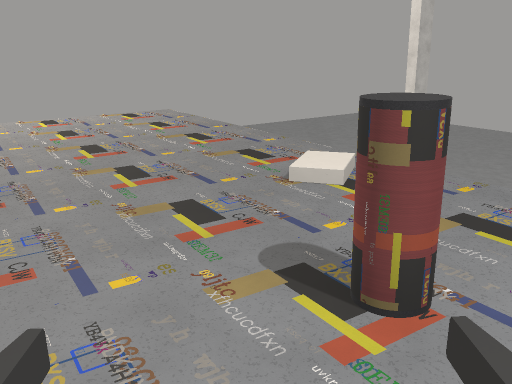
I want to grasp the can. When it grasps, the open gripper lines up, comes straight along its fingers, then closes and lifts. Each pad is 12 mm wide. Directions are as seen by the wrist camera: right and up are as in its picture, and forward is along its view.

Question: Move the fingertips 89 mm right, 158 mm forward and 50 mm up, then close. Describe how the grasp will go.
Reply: It slips out as the fingers close.

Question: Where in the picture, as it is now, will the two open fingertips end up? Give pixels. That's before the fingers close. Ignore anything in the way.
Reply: [317, 173] and [488, 169]

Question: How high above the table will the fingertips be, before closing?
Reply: 92 mm

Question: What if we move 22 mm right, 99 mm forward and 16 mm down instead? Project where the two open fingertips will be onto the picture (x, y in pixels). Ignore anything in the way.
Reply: [189, 312] and [408, 306]

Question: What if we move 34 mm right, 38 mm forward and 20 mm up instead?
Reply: [199, 248] and [501, 241]

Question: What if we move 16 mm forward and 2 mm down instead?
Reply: [72, 336] and [425, 325]
